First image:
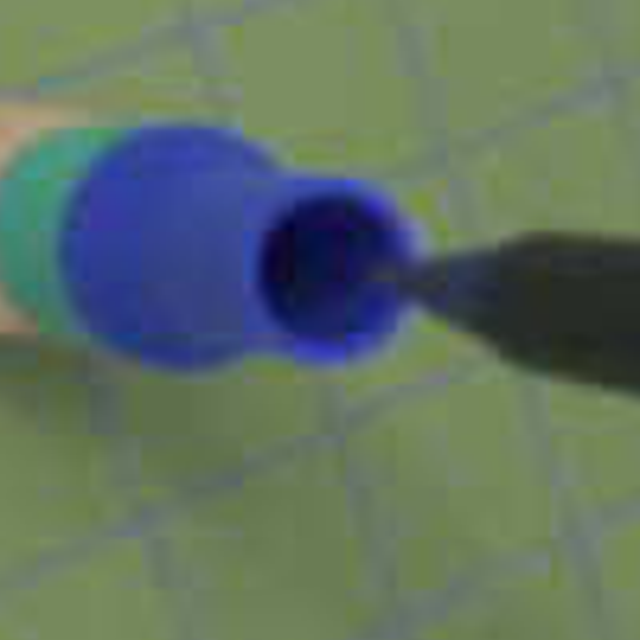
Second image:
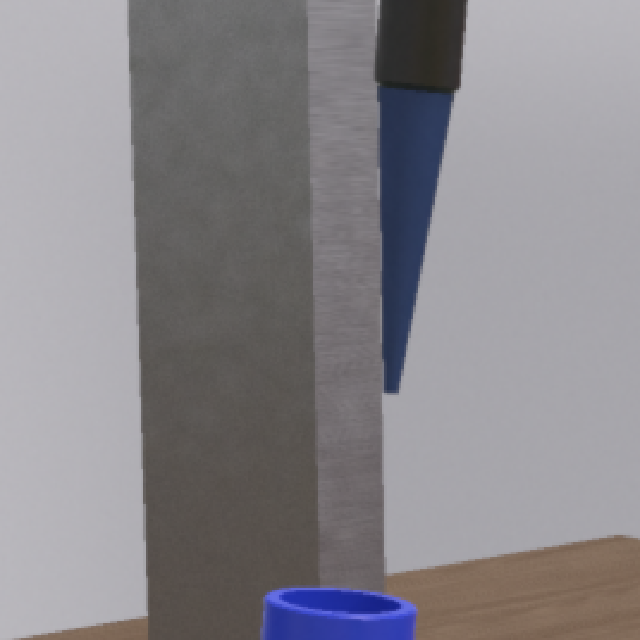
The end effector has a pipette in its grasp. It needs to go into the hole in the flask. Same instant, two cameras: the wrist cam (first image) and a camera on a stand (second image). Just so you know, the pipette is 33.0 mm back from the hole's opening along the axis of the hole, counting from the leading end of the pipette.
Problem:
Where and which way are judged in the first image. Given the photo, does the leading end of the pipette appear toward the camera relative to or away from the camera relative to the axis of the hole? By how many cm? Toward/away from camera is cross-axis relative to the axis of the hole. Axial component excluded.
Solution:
0.50 cm toward
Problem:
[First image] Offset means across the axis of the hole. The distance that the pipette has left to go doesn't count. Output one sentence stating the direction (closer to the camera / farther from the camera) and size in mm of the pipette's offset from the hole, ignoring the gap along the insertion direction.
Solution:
The pipette is 5.0 mm closer to the camera.
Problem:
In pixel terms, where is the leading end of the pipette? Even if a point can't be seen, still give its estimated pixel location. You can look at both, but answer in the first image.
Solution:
(378, 276)
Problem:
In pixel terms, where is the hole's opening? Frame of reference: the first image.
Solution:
(329, 270)
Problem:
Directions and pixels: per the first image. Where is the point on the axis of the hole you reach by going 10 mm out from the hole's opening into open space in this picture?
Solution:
(355, 275)
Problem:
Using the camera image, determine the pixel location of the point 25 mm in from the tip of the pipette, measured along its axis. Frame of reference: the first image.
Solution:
(459, 288)
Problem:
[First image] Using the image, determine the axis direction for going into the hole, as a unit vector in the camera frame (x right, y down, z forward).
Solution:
[-0.35, 0.00, 0.94]
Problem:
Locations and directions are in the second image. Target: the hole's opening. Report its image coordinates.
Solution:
(340, 601)
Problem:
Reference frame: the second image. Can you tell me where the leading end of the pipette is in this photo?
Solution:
(390, 393)
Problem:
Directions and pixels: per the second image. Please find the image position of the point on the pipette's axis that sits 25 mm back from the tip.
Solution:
(404, 230)
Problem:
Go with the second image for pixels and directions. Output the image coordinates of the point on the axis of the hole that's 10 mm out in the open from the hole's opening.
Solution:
(346, 538)
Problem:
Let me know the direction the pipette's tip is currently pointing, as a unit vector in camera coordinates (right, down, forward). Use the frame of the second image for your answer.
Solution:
[-0.11, 0.98, 0.18]
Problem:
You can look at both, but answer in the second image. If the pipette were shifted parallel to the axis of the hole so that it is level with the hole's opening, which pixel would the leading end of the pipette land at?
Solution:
(373, 603)
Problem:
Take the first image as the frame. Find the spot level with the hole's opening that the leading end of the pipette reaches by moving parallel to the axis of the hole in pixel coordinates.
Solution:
(291, 262)
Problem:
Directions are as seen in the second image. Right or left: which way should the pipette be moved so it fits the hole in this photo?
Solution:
left
